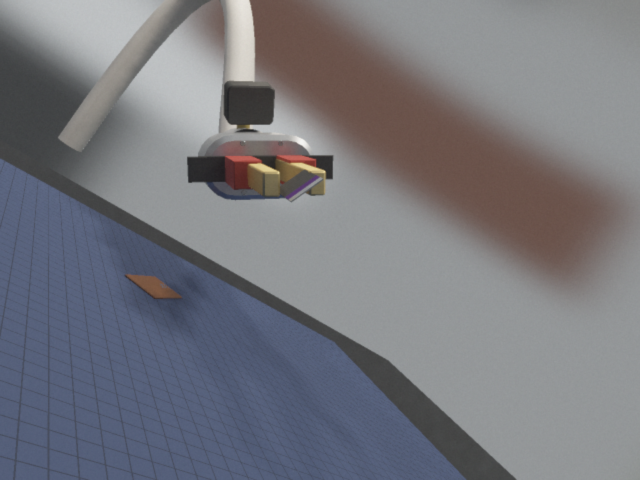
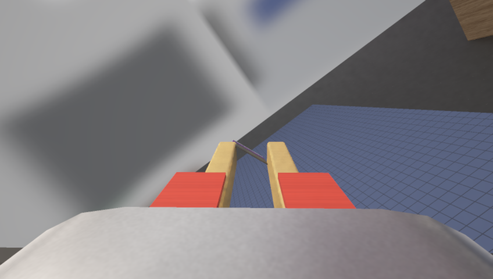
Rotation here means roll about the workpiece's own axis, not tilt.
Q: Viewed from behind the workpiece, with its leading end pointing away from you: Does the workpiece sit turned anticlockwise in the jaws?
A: No
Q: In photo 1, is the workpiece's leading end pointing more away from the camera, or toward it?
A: Toward
